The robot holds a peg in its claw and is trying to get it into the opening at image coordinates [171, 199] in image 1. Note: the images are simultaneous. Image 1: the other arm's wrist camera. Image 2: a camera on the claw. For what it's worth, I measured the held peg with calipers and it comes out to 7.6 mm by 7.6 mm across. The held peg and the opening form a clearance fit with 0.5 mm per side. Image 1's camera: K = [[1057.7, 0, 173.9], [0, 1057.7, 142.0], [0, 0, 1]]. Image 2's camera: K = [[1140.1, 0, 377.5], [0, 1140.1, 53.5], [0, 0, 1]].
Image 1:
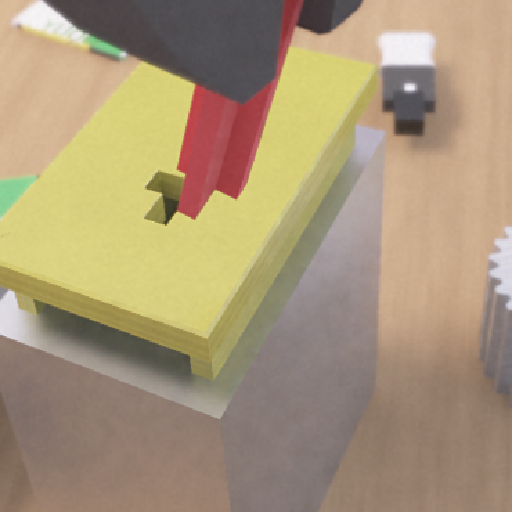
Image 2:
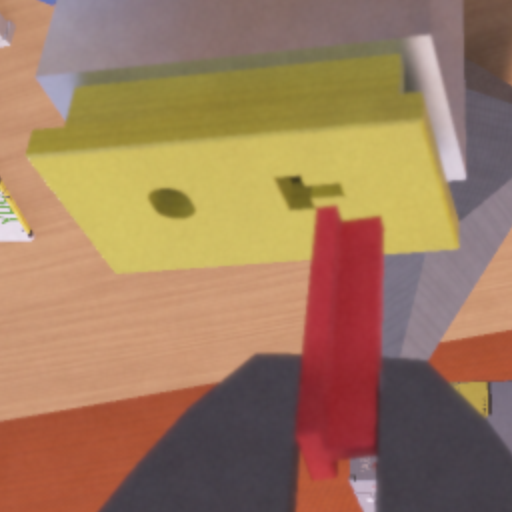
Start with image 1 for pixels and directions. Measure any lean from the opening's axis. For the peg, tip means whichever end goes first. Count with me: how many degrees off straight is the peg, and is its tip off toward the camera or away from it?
13 degrees, away from the camera.

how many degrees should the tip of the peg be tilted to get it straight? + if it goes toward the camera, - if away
+13°

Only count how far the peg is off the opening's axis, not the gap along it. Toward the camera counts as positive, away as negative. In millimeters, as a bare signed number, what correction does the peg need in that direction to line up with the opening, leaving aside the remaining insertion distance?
-12.4

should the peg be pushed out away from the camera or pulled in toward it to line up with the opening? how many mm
pushed out away from the camera, 12.4 mm

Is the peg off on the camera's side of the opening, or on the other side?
the camera's side

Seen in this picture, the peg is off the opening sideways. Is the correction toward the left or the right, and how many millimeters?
Toward the left, 3.6 mm

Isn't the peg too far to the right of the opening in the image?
Yes

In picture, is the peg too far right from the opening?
Yes

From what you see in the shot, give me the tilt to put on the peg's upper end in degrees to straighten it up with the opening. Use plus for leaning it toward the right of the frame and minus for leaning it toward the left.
-12°
